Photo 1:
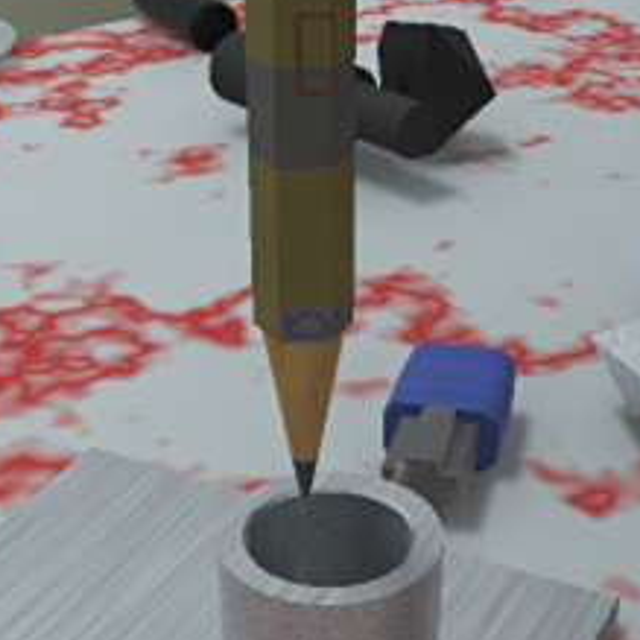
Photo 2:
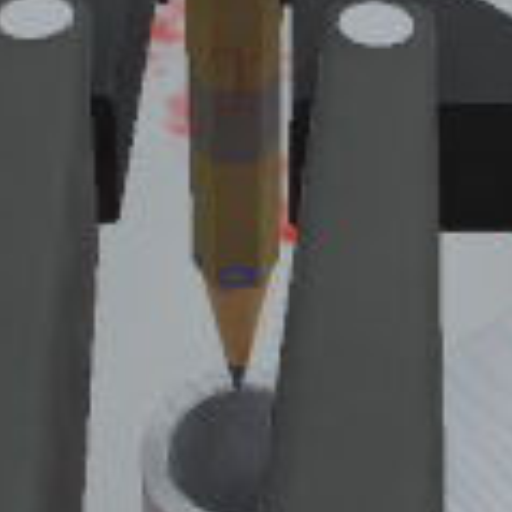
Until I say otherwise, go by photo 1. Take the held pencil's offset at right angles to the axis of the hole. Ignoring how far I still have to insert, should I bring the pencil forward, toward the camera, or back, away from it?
I should bring it back.
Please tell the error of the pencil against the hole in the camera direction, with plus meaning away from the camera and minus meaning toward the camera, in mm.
-2.2 mm
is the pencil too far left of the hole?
yes
